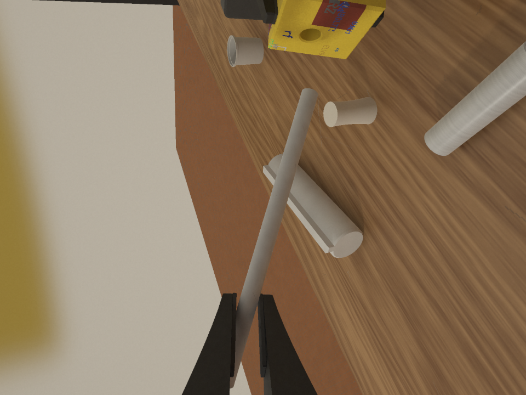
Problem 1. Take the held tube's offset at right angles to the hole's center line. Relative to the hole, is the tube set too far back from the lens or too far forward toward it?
Too far forward toward the lens, 2 mm.
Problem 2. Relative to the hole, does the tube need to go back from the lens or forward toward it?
Back from the lens, 2 mm.
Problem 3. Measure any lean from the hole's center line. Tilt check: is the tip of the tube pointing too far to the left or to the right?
right
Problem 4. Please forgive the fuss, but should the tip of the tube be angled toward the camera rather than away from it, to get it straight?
Yes
